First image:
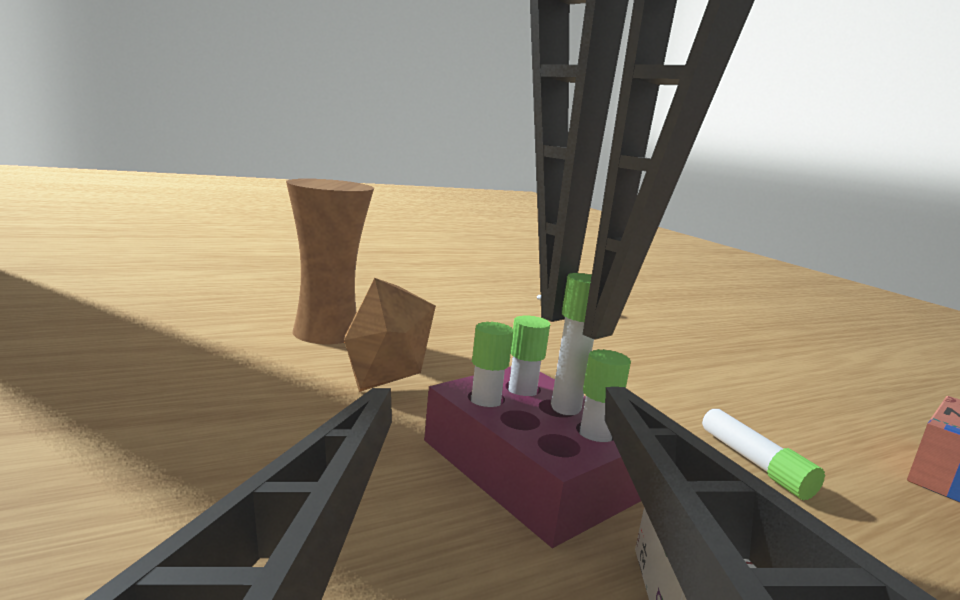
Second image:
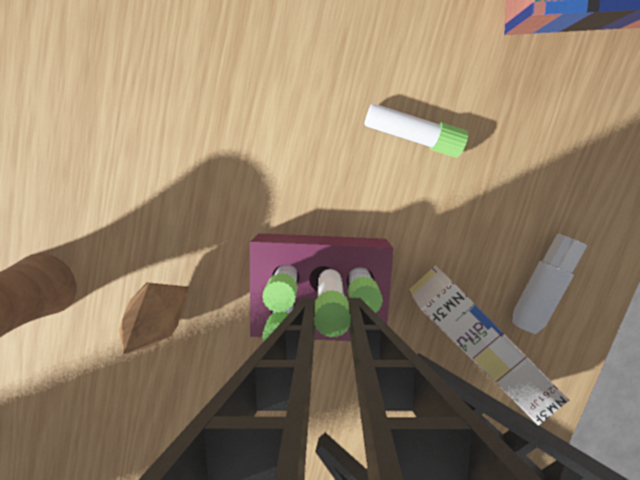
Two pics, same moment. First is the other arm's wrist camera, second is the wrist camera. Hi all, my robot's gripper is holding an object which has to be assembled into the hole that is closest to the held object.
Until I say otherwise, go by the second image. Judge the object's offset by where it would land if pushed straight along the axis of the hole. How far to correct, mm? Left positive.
3.2 mm
